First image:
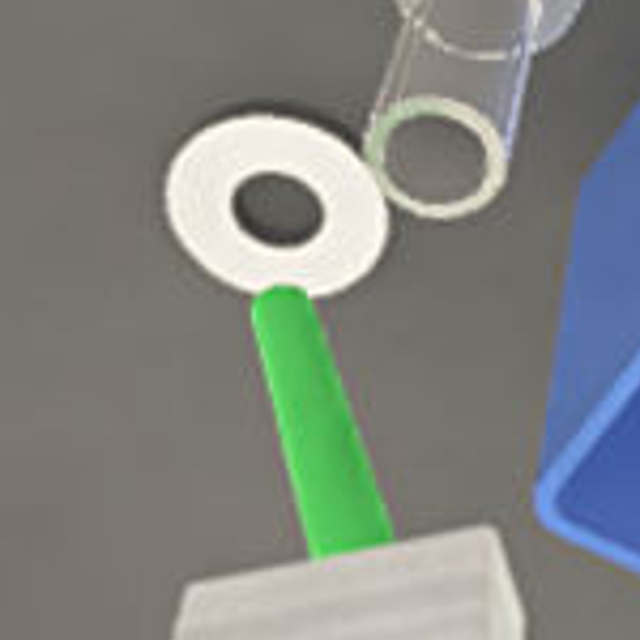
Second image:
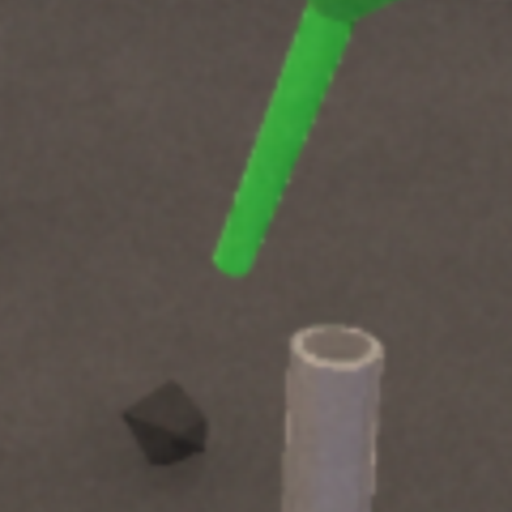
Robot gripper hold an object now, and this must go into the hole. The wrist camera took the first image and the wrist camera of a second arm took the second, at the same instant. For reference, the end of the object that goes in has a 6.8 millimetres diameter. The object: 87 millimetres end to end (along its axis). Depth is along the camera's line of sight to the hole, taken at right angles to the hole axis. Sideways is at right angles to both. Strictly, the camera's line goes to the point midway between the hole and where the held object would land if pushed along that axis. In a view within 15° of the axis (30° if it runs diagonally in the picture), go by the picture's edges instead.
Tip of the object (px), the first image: (281, 307)
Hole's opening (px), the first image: (434, 160)
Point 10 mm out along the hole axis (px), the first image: (419, 218)
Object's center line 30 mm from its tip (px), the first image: (344, 520)
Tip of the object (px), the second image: (231, 263)
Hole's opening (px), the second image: (336, 344)
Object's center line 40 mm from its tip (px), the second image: (321, 39)
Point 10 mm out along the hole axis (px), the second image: (340, 282)
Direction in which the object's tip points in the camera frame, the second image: [-0.25, 0.80, 0.55]
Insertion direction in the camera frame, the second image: [-0.01, 0.95, 0.32]
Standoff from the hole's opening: 12 mm
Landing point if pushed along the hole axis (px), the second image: (229, 335)
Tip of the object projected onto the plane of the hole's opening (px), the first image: (306, 236)
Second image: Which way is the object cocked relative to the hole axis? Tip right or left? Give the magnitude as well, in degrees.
Left, 16°
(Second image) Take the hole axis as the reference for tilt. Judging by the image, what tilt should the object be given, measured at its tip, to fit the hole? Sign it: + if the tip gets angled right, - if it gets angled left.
16°
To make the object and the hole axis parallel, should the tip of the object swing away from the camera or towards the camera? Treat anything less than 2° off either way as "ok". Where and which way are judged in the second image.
Towards
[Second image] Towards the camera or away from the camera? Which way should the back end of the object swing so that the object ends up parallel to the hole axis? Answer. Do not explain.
Away
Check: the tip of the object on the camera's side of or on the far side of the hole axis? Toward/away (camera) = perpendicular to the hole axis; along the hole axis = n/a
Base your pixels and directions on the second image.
Far side
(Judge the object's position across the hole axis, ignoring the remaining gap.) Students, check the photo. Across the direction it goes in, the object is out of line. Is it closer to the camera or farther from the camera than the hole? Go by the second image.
Farther
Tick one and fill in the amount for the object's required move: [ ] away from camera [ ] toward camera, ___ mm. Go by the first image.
Toward camera, 13 mm
